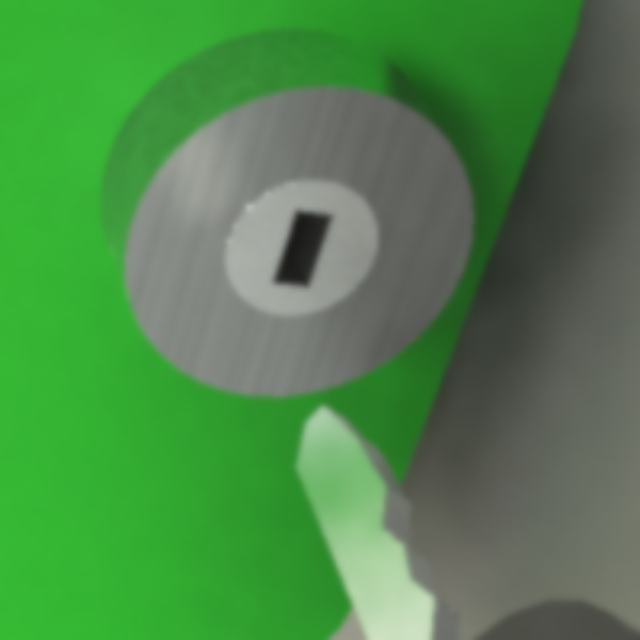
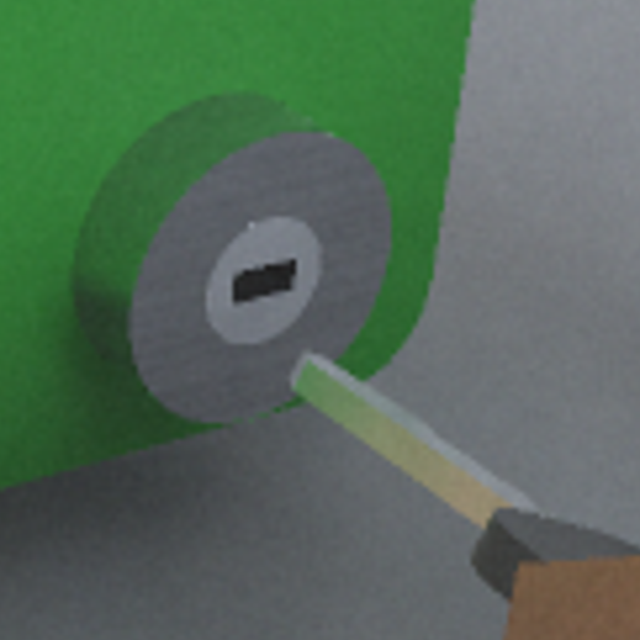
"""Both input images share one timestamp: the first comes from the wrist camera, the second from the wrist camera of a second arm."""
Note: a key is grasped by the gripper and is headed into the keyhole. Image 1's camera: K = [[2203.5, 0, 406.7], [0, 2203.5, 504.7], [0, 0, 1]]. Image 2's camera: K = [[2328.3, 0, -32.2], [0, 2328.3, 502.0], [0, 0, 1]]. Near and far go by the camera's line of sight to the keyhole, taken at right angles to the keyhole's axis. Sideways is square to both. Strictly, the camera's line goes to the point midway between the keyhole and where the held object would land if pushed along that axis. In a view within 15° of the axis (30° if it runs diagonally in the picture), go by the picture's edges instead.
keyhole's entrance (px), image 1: (302, 248)
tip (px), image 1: (327, 422)
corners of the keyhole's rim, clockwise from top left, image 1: (295, 209), (333, 214), (309, 287), (271, 283)
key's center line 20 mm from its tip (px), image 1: (403, 594)
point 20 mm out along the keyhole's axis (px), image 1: (375, 397)
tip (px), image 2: (304, 367)
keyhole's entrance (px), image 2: (263, 281)
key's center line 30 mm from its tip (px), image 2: (550, 543)
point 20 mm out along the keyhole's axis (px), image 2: (406, 382)
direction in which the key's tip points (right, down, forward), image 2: [-0.49, -0.47, 0.73]
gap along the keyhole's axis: 14.4 mm
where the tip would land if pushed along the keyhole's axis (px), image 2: (205, 294)
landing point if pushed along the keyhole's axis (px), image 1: (278, 316)

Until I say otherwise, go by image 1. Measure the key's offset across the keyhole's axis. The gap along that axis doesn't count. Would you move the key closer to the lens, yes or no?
Yes

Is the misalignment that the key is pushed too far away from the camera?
Yes

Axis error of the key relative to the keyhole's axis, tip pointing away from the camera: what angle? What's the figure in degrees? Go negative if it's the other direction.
0

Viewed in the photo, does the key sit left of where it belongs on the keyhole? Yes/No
Yes

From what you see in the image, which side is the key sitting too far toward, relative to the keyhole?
The left

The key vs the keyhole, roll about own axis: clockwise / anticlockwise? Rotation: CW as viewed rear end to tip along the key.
clockwise

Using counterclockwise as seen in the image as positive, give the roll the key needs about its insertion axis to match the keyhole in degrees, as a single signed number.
28

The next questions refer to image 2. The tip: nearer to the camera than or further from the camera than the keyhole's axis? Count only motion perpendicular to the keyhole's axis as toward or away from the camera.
nearer

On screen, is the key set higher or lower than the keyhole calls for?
lower

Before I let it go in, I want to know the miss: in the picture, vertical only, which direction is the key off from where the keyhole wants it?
Down
